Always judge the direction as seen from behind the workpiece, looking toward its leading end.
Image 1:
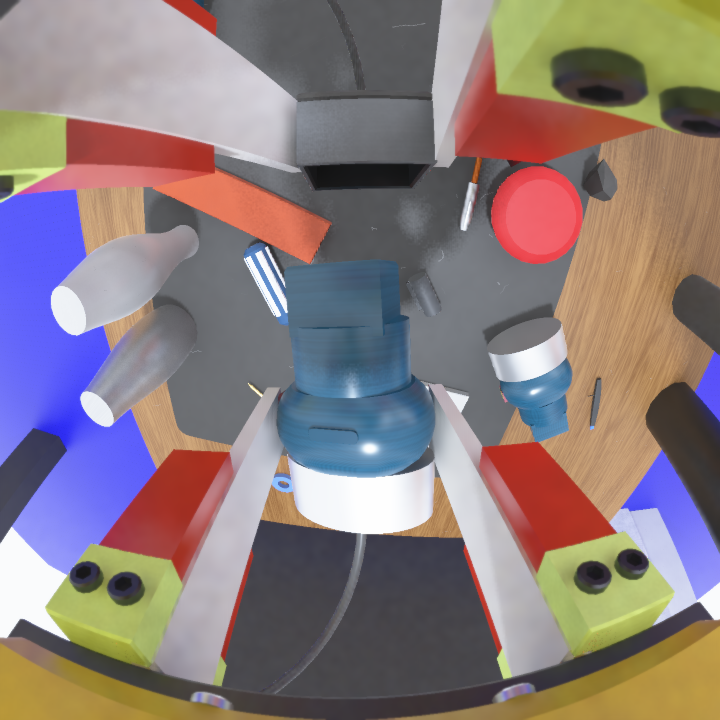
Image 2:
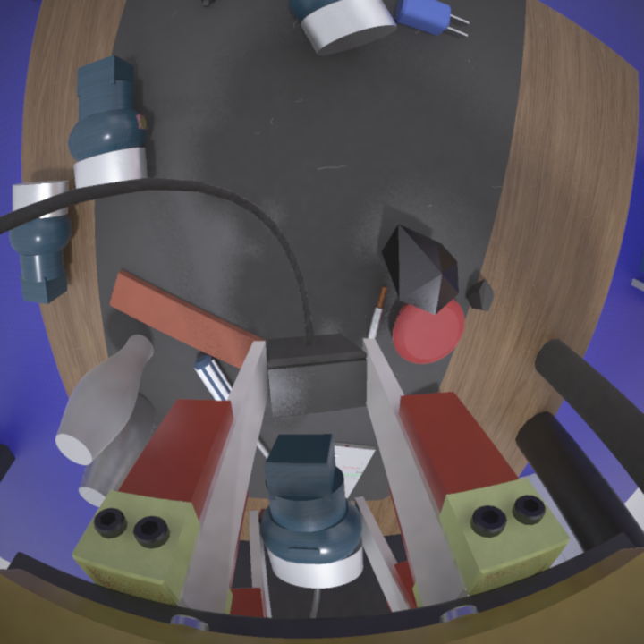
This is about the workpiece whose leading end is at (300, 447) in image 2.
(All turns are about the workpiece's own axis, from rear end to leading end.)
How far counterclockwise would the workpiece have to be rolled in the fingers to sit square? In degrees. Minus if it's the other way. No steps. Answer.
-17
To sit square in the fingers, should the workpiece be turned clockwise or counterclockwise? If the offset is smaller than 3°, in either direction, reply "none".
clockwise
